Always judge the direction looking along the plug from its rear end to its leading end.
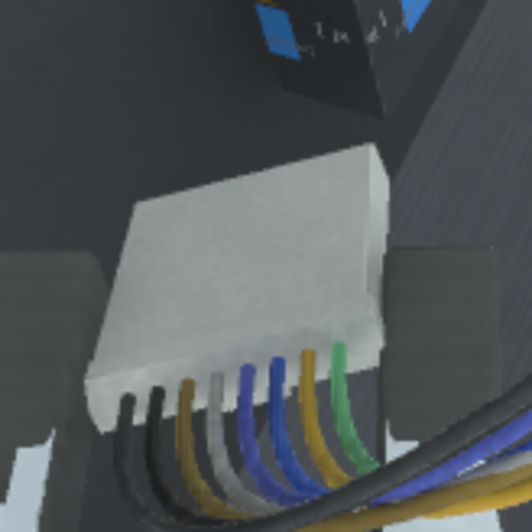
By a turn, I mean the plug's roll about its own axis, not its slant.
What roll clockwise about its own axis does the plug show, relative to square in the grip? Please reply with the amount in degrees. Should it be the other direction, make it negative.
-16
